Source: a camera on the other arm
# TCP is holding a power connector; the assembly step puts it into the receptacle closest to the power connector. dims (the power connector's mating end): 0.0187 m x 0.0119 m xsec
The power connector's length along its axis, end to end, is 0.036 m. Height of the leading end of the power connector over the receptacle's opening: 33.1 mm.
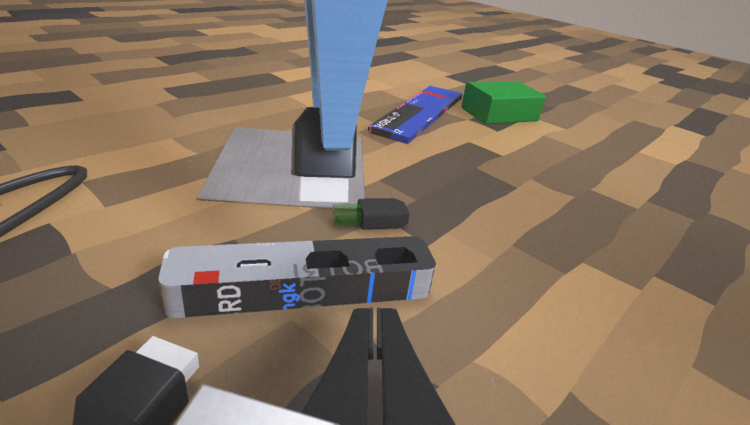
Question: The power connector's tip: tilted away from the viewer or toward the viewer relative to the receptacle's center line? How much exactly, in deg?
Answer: 28 degrees toward
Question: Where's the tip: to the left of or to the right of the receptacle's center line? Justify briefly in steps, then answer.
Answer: Tip at [322, 201], receptacle at [326, 259]
Gap along the axis ≈ 33.1 mm
Pushed straight in, it lands at [318, 266]
Its miss has a component of 7.8 px to the left
Scale that way ≈ 2.27 px/mm
Offset = 7.8 / 2.27 = 3.4 mm
=> left
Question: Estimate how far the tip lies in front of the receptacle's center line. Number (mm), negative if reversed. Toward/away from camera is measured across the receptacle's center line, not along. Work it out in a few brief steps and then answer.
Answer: Tip at [322, 201], receptacle at [326, 259]
Gap along the axis ≈ 33.1 mm
Pushed straight in, it lands at [318, 266]
Its miss has a component of 7.1 px toward the viewer
Scale that way ≈ 1.41 px/mm
Offset = 7.1 / 1.41 = 5.0 mm
=> 5.0
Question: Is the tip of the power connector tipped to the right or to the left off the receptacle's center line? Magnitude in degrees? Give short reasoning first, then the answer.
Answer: Tip at [322, 201]
20 mm back along its center line: [323, 151]
If it were straight, that would be at [324, 156]
The difference has a component of 1.6 px to the left
At about 2.59 px/mm, that's 1.6 / 2.59 = 0.6 mm
Its top leans asin(0.6 / 20) = 2° that way, so its tip points to the right
=> 2 degrees right
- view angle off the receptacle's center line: 52 degrees
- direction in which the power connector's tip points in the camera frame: [-0.03, 1.00, 0.07]
